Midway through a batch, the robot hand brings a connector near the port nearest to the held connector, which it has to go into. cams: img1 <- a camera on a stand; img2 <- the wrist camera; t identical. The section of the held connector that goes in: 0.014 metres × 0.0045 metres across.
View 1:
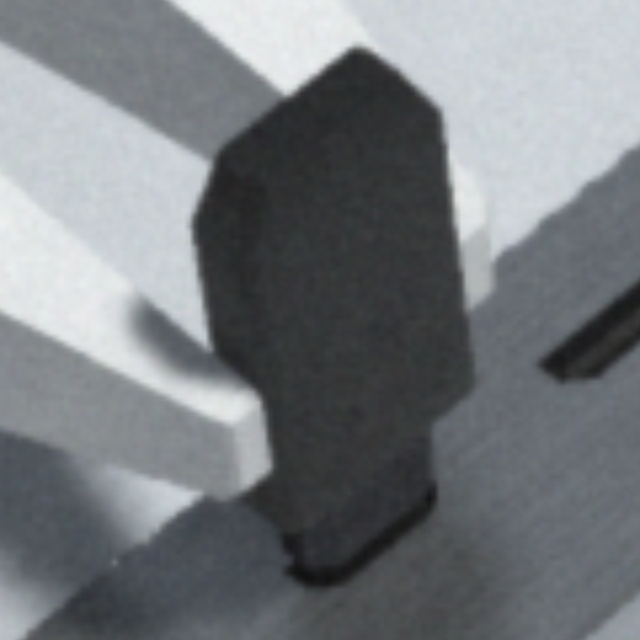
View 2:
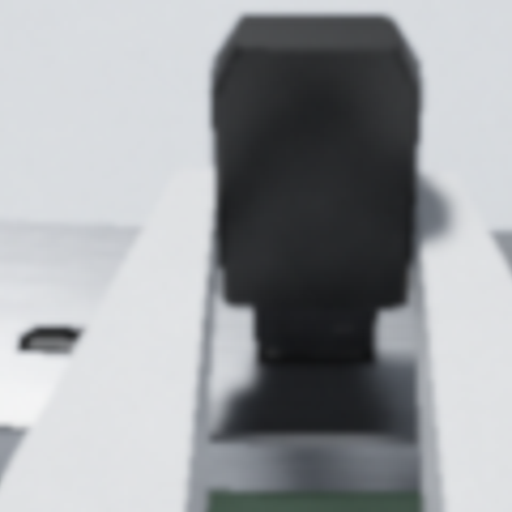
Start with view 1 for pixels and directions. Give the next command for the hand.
It's lined up and straight, so slide it straight in.
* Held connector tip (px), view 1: [367, 514]
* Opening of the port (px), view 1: [368, 532]
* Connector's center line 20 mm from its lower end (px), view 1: [343, 349]
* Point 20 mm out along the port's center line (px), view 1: [344, 368]
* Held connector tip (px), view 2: [315, 336]
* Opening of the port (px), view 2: [315, 348]
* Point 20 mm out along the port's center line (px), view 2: [316, 236]
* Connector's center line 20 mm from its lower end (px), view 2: [315, 222]
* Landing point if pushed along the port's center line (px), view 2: [315, 348]
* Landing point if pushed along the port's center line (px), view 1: [370, 532]
